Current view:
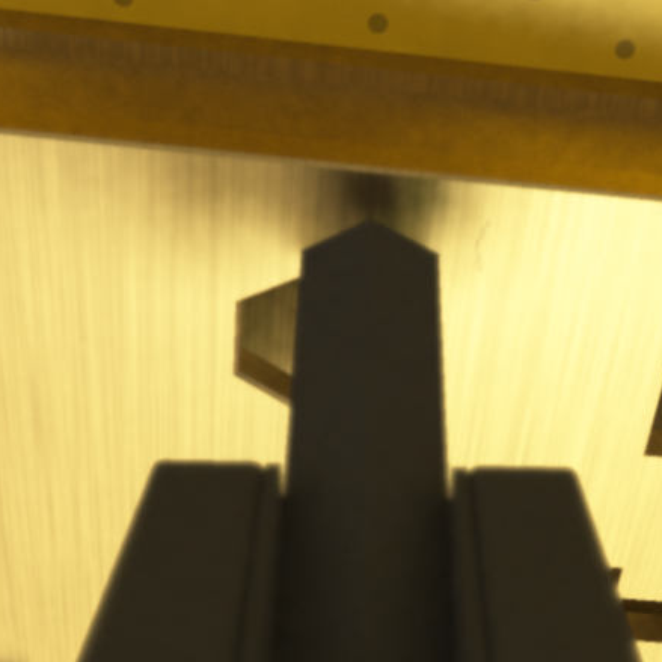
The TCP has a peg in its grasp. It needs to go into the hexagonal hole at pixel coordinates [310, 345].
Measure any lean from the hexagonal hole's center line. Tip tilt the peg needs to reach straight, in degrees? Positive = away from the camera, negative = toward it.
+6°

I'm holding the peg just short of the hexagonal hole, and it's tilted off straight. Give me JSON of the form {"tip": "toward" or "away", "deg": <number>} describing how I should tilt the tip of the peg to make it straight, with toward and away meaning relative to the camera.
{"tip": "away", "deg": 6}

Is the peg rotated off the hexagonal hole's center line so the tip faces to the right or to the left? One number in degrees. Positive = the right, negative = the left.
-1

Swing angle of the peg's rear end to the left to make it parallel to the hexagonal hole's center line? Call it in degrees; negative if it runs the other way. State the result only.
1

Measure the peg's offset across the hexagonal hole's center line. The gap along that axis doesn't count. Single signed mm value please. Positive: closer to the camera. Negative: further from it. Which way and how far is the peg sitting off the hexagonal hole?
12.2

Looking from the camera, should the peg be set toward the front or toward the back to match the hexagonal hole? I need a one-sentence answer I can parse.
It should be set toward the back.

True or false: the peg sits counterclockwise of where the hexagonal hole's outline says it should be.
True.

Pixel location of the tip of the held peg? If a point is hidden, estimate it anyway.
x=369, y=279

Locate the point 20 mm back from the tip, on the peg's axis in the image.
x=367, y=429

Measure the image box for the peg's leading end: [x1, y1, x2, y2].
[309, 224, 430, 330]

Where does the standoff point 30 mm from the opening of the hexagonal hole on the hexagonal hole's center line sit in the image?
x=290, y=545

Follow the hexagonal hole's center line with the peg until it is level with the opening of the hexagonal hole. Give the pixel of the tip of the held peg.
x=371, y=241

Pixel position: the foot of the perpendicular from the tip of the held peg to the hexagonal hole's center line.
x=306, y=386
